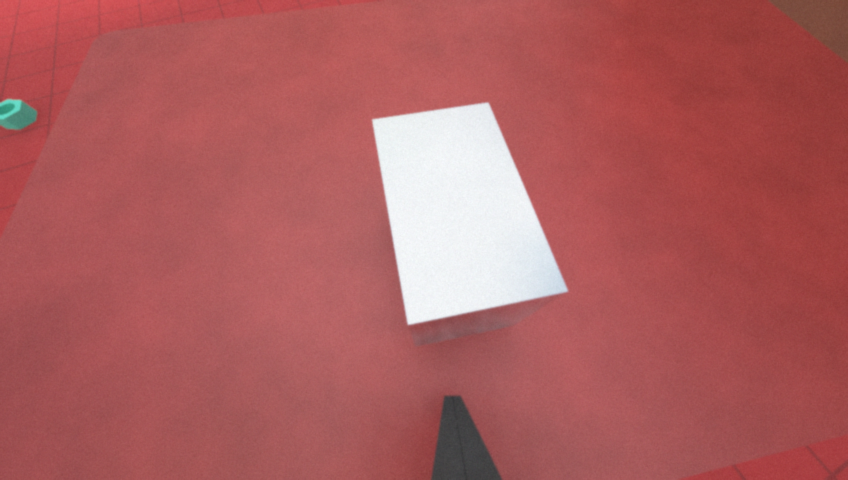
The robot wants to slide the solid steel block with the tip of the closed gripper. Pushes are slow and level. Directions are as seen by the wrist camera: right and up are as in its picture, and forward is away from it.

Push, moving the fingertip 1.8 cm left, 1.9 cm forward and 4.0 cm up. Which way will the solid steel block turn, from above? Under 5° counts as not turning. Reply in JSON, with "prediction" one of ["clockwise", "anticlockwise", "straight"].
{"prediction": "clockwise"}

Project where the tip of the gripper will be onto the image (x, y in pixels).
(412, 302)

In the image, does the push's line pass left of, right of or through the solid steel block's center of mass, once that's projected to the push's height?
Left of it

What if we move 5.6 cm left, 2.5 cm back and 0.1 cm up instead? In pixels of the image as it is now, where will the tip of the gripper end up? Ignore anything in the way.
(302, 436)
